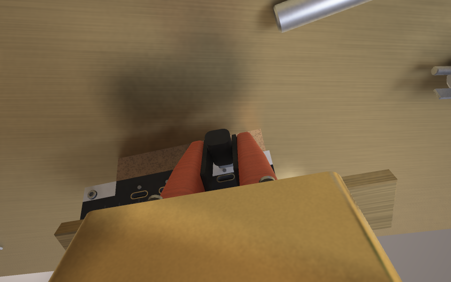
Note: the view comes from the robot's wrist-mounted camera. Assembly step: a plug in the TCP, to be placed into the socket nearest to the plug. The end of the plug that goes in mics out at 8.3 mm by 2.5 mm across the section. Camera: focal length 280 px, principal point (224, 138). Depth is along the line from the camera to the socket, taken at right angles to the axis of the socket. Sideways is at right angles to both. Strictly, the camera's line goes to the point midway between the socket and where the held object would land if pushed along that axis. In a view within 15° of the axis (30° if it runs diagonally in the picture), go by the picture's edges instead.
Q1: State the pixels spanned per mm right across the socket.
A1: 2.0
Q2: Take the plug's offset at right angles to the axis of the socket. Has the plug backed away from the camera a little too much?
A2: Yes
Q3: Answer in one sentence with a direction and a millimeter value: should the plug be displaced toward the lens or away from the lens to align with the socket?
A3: It should be displaced 5.3 mm toward the lens.
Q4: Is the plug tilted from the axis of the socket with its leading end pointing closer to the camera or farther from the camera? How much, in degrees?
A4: Closer, 2°
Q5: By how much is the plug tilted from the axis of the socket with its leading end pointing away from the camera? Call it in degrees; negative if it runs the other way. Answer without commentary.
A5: -2
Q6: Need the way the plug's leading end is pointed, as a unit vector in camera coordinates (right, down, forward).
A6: [0.16, 0.55, 0.82]
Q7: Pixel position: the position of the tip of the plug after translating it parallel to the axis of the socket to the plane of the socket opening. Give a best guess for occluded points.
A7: (227, 167)
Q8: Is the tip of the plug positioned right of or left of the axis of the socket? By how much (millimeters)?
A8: Right, 2.9 mm
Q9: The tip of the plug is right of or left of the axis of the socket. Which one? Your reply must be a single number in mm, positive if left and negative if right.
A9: -2.9
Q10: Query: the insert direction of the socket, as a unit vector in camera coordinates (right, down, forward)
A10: [0.18, 0.52, 0.84]
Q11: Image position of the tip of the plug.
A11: (226, 165)
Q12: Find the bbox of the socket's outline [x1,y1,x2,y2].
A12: [217, 174, 233, 181]
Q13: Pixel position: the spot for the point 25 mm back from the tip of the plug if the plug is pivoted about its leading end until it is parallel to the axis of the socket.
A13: (216, 140)
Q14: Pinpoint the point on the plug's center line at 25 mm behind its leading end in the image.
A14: (217, 138)
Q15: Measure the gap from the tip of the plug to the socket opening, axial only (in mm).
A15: 1.9 mm
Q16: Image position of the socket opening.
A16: (225, 177)
